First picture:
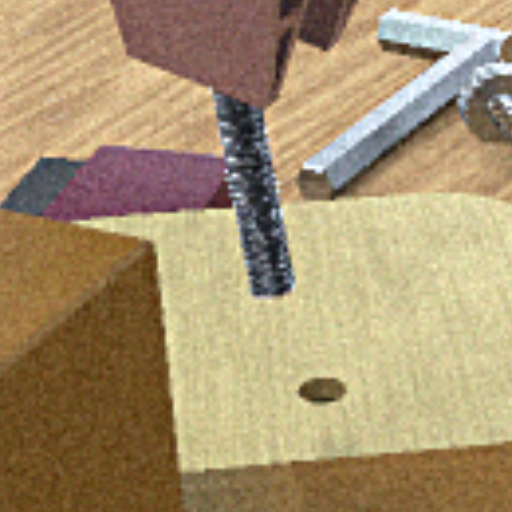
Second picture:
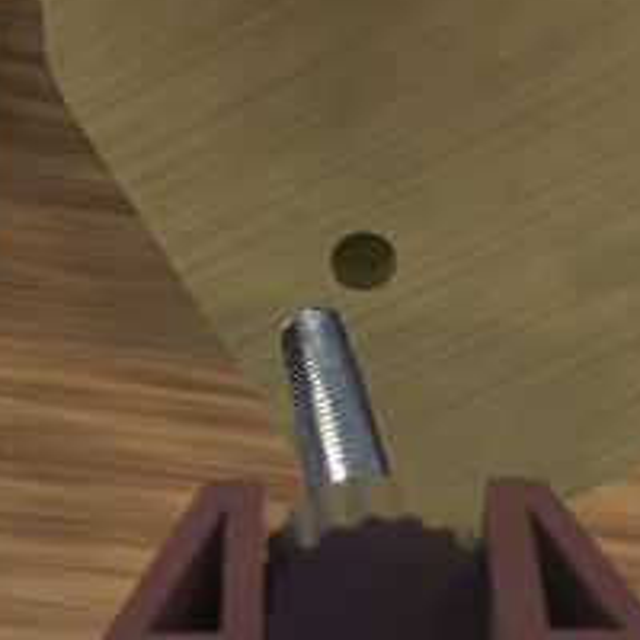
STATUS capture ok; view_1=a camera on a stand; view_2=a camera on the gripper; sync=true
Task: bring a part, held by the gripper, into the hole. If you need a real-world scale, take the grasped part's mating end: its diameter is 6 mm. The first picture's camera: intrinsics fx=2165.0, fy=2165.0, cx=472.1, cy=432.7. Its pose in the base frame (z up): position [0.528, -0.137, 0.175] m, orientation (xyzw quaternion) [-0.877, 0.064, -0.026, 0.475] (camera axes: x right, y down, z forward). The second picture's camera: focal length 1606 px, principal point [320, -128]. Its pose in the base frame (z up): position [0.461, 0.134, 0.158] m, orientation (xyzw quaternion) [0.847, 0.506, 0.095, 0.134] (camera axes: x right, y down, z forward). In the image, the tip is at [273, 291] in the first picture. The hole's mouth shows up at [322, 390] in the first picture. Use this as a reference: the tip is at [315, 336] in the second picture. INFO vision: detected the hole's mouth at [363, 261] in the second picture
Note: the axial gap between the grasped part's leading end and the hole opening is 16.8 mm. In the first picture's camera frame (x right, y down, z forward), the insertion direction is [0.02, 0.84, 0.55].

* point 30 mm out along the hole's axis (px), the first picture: [309, 182]
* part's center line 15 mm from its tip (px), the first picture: [251, 177]
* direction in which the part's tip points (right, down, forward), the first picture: [0.14, 0.89, 0.43]
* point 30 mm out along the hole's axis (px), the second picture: [384, 478]
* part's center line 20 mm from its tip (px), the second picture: [344, 463]
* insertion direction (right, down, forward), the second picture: [-0.03, -0.32, 0.95]
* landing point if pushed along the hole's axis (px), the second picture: [311, 230]
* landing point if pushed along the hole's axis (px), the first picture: [282, 405]

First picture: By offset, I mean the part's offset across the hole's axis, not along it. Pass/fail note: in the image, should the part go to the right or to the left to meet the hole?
To the right

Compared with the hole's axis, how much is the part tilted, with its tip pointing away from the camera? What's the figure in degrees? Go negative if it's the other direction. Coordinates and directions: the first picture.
-8

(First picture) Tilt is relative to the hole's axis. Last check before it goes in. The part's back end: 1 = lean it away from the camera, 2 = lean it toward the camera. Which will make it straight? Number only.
2

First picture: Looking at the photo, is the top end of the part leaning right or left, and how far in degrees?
Left, 6°

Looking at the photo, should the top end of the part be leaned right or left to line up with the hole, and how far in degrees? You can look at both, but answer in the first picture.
Right, 6°

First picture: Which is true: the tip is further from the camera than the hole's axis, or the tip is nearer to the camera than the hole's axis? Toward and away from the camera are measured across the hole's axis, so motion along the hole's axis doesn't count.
nearer

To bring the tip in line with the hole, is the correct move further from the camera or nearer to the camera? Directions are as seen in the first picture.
further
